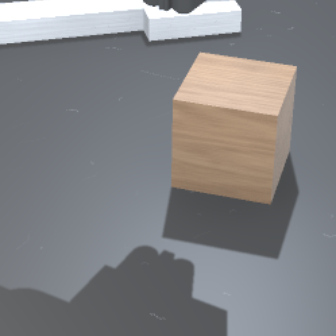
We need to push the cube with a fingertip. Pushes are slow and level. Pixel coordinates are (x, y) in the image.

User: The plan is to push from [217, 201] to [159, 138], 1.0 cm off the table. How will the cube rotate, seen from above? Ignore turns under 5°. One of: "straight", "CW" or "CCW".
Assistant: CW
